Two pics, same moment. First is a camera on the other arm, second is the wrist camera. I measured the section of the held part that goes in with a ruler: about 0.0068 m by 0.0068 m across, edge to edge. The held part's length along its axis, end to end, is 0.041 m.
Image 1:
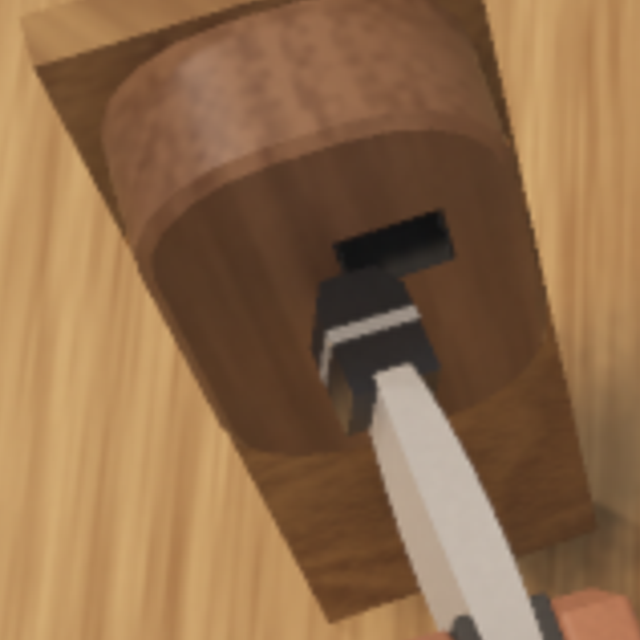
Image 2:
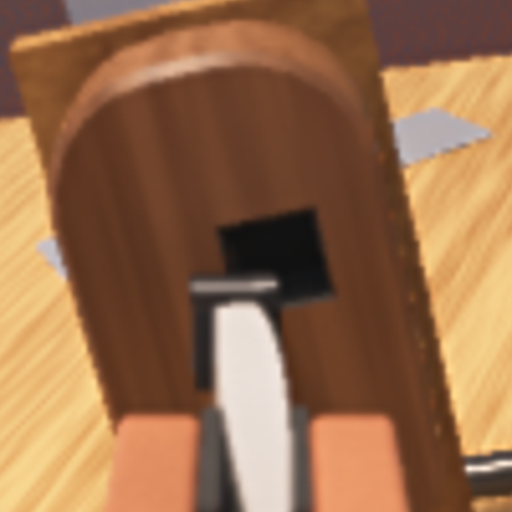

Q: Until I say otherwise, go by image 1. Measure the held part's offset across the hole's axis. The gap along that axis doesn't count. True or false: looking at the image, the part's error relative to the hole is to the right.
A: False
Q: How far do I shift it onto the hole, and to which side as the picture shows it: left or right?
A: 4.4 mm to the right
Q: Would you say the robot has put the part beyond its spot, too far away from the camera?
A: Yes
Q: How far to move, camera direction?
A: 2.2 mm toward the camera.
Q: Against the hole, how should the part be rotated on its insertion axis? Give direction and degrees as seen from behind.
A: Anticlockwise 13.4°
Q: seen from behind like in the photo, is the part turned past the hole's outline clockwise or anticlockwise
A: clockwise
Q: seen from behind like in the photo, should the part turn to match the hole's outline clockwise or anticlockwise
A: anticlockwise
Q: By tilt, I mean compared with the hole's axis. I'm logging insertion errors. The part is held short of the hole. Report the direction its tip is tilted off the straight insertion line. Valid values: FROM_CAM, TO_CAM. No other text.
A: TO_CAM
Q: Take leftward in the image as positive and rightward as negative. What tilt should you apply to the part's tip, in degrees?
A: -4.5°
